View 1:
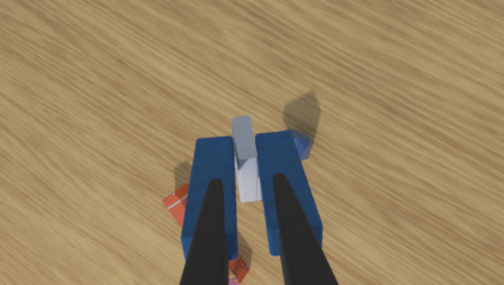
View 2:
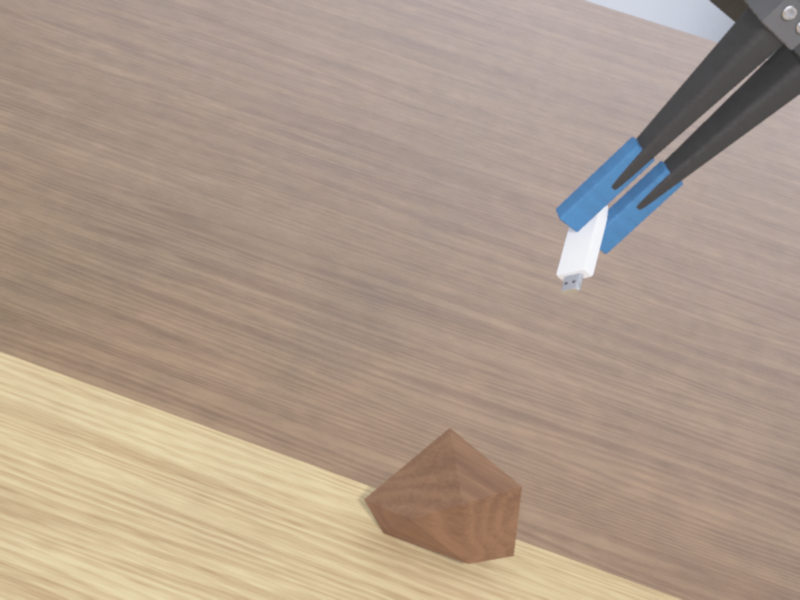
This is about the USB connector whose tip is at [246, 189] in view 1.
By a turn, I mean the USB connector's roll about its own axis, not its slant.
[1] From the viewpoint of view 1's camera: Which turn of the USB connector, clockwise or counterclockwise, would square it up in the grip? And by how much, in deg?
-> 4° clockwise
